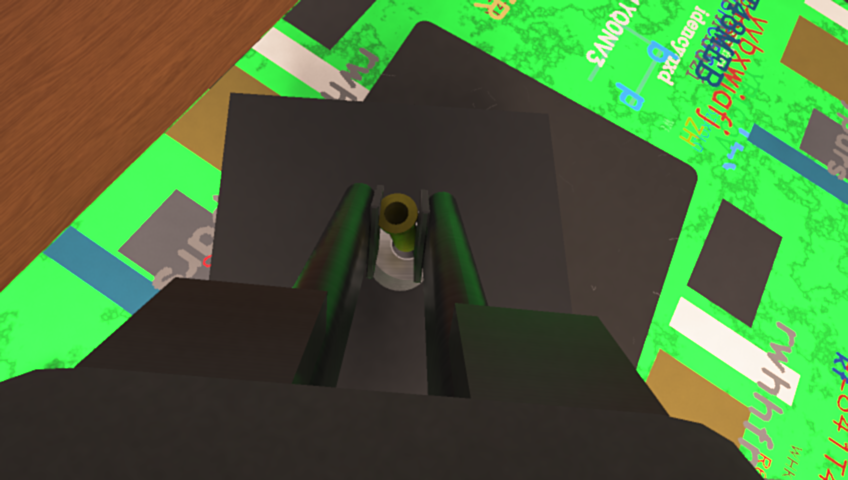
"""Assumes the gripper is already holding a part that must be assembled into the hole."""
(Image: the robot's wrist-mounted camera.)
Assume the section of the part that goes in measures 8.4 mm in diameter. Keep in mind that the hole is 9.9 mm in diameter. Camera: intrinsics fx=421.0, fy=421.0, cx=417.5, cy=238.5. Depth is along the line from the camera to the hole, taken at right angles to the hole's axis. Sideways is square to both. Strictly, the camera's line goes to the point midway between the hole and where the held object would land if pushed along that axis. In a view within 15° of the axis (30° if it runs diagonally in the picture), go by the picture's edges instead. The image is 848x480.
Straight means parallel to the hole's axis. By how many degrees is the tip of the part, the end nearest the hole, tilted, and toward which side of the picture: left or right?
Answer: 13° to the right
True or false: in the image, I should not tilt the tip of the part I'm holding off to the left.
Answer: False
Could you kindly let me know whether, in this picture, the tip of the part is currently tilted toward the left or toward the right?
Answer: The tip is tilted toward the right.
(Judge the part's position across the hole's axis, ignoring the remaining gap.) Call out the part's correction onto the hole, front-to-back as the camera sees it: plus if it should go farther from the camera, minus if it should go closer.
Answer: +0.9 mm
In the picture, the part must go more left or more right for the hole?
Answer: More right
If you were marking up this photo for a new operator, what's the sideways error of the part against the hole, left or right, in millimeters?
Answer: Left, 0.8 mm
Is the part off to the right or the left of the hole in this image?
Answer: The left
